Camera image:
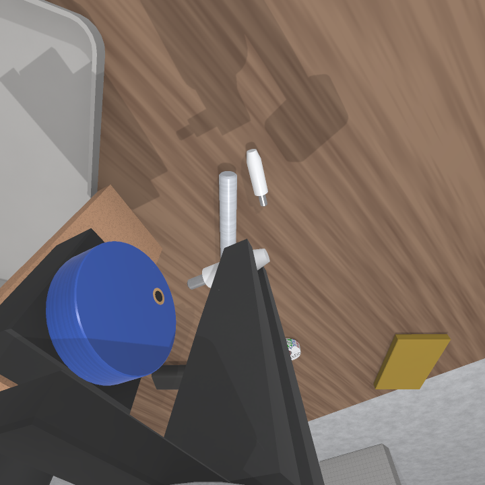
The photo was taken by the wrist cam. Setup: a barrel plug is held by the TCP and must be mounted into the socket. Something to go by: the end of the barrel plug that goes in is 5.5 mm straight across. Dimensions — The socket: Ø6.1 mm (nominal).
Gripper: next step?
It's lined up and straight, so guide it straight in.
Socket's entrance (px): x=158, y=296
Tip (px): x=189, y=284
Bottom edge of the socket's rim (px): x=160, y=301
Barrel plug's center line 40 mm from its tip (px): x=260, y=257
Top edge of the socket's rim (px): x=156, y=290
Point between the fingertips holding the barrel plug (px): x=245, y=257
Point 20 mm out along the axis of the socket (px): x=190, y=284
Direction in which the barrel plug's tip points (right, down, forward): [-0.89, 0.36, 0.27]
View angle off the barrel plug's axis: 62°
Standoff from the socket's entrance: 19 mm
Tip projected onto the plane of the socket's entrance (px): x=158, y=296
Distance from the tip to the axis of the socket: 0 mm
